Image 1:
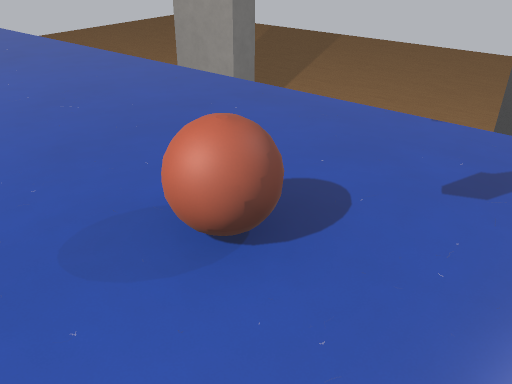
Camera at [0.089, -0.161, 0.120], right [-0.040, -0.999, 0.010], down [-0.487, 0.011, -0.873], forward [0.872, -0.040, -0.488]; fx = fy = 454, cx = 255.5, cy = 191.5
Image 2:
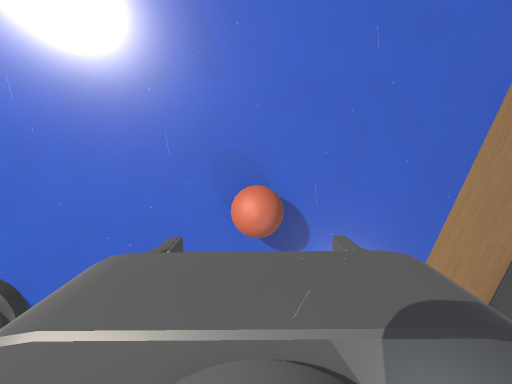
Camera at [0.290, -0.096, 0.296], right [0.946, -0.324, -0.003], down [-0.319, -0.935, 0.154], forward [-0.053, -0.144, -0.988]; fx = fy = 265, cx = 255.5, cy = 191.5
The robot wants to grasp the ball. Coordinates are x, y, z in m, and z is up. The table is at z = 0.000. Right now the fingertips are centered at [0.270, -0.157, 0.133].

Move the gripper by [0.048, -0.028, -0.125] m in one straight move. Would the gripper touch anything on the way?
Yes
